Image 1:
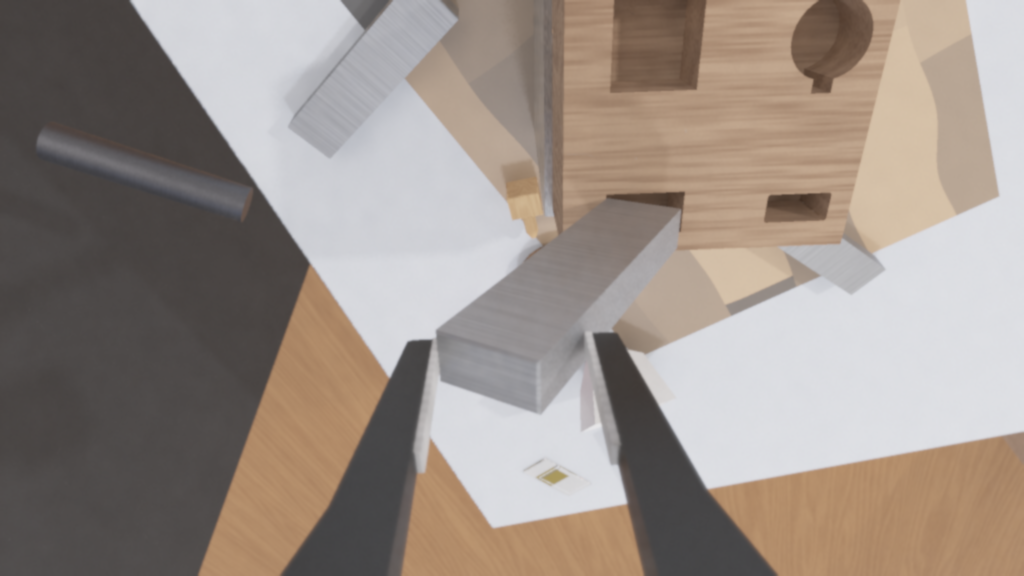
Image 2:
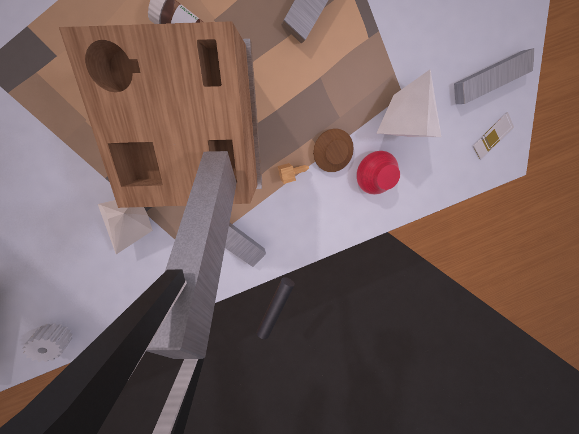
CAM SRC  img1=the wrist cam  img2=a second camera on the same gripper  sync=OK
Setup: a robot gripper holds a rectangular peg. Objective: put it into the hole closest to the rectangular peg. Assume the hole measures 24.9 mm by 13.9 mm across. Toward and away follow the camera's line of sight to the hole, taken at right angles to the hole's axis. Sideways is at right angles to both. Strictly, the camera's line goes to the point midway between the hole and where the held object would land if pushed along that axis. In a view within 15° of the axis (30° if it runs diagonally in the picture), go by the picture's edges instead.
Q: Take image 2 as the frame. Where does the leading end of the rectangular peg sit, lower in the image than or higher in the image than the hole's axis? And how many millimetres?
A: 1.9 mm lower
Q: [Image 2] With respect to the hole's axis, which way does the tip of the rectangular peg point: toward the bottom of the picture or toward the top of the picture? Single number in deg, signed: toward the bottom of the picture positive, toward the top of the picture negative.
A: -31
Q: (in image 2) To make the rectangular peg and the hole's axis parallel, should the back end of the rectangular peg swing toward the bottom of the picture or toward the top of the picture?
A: up
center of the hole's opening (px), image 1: (644, 213)
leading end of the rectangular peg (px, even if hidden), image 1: (642, 222)
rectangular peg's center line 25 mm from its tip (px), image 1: (612, 250)
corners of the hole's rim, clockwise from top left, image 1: (606, 194), (685, 191), (680, 232), (604, 235)
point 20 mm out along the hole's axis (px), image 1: (658, 238)
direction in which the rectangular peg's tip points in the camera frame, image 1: [0.50, -0.40, 0.77]
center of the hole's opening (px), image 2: (222, 162)
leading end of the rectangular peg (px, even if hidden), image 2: (221, 167)
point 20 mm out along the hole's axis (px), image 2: (213, 169)
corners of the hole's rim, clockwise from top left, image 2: (207, 140), (232, 139), (237, 182), (214, 183)
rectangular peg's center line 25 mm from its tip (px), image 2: (213, 201)
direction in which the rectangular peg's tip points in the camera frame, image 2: [0.00, -0.81, 0.59]
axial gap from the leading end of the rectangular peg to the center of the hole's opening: 6.0 mm
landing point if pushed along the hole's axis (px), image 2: (223, 165)
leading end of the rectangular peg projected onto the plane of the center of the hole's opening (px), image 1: (638, 214)
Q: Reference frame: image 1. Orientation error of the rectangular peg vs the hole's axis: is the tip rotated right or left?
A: right
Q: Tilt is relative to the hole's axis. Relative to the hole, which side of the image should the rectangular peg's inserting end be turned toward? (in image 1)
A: Left
